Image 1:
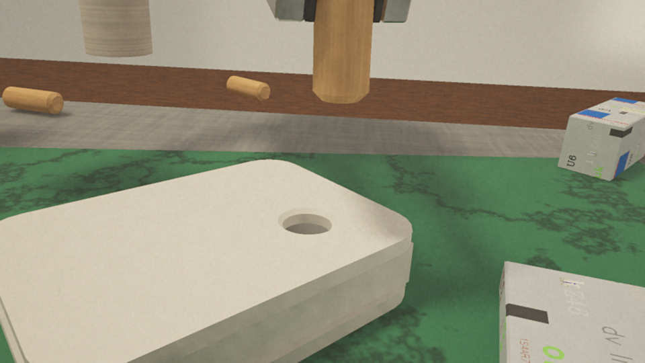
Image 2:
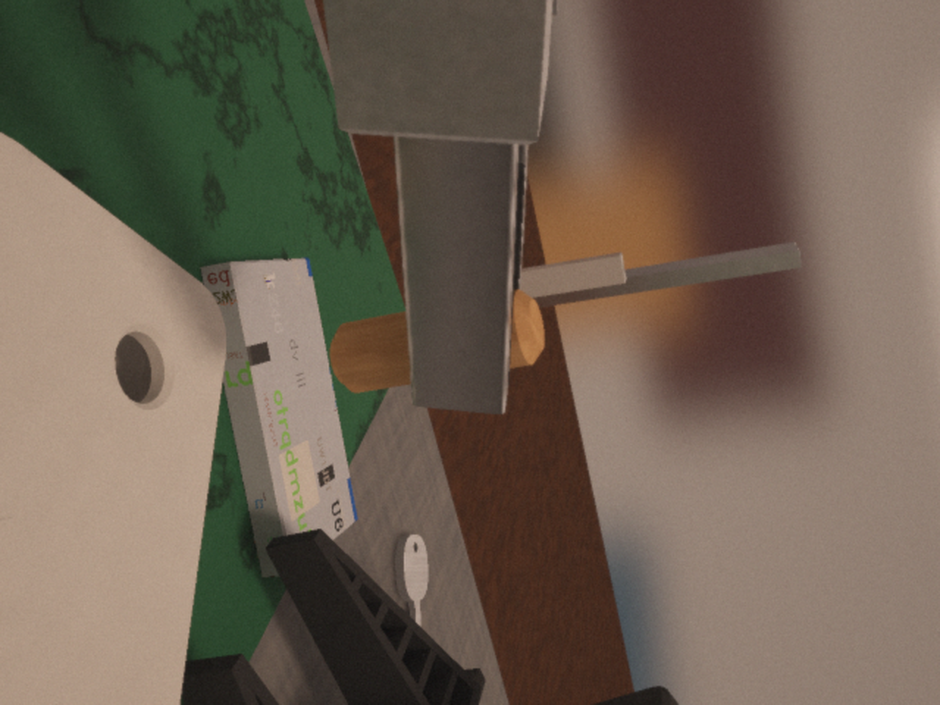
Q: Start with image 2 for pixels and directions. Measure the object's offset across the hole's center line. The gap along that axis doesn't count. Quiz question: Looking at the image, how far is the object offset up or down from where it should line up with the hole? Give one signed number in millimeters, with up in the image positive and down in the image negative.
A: -4.0 mm
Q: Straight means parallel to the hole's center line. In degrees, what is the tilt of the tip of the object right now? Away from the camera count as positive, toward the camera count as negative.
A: +2°
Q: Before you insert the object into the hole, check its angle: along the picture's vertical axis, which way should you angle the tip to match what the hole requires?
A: Up
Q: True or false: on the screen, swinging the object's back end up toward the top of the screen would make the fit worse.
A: True
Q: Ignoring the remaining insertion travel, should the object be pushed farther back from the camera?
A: No.
